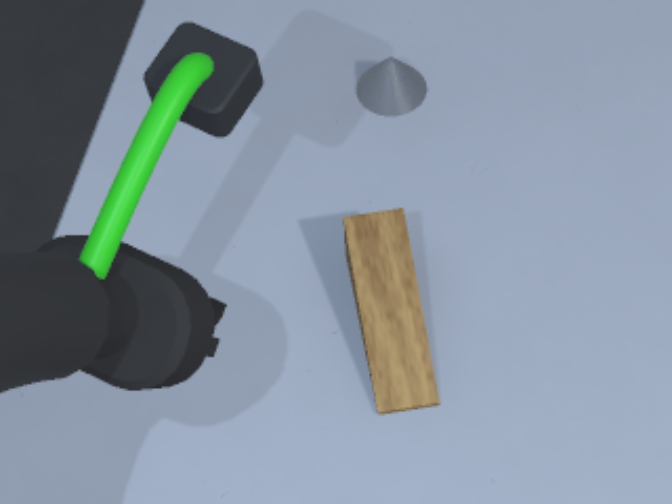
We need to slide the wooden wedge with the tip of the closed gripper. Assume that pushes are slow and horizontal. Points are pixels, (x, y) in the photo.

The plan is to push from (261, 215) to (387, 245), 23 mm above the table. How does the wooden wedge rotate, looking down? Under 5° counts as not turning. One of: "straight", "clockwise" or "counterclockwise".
clockwise
